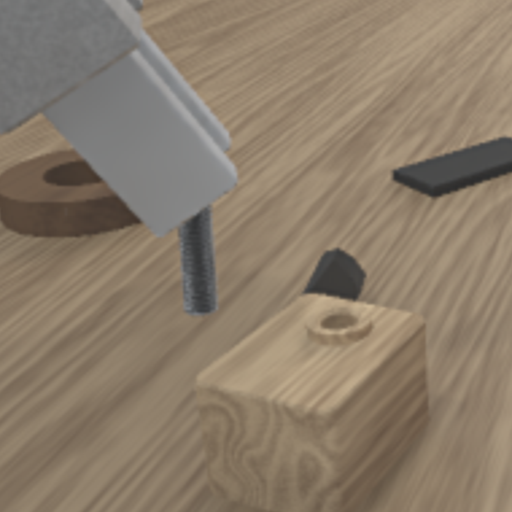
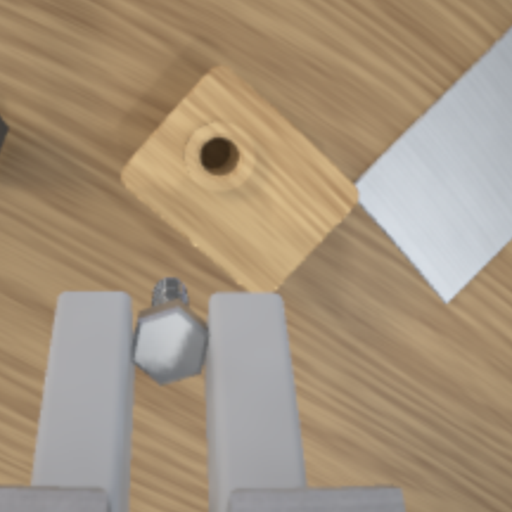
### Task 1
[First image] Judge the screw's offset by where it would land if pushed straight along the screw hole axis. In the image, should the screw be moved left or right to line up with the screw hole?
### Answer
Right
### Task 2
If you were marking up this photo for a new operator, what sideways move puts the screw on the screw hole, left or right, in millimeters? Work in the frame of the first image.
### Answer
Right, 31.8 mm
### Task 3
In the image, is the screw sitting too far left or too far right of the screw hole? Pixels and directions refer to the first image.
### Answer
Left
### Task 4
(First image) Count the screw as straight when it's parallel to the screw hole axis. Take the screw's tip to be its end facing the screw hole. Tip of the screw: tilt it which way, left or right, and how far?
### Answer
3° to the right
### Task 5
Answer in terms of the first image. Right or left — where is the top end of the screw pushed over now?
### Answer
It is pushed over to the right.
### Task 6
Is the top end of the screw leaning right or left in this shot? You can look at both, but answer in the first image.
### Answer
Right.
